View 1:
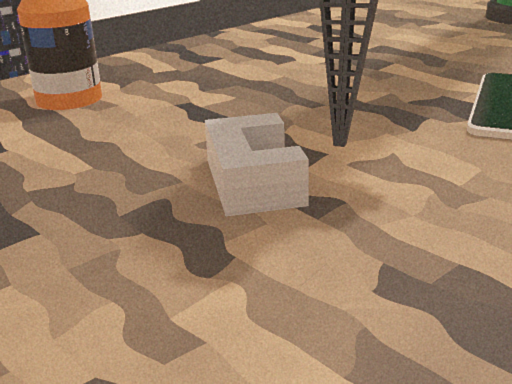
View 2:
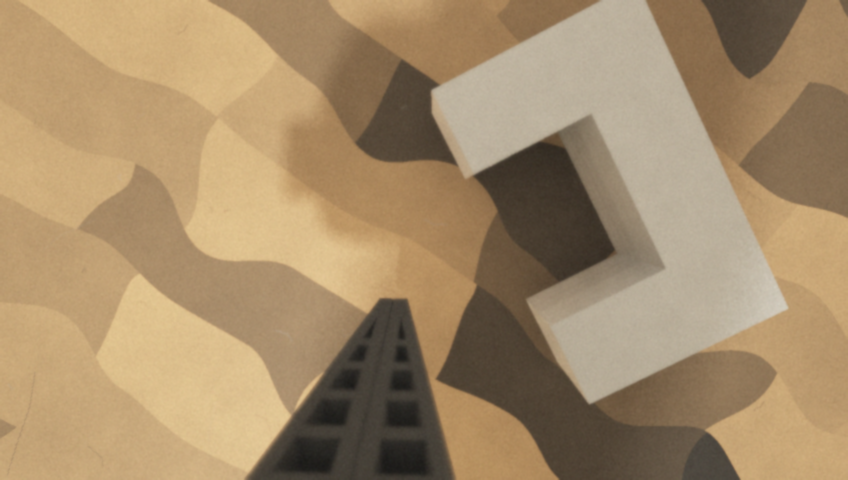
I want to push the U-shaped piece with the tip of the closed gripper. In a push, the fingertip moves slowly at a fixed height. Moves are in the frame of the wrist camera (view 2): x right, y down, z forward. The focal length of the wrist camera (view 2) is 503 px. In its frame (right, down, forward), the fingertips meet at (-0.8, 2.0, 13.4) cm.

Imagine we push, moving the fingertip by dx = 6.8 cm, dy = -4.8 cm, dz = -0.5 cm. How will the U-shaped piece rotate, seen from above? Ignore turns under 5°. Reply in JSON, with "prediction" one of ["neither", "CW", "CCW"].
{"prediction": "CW"}
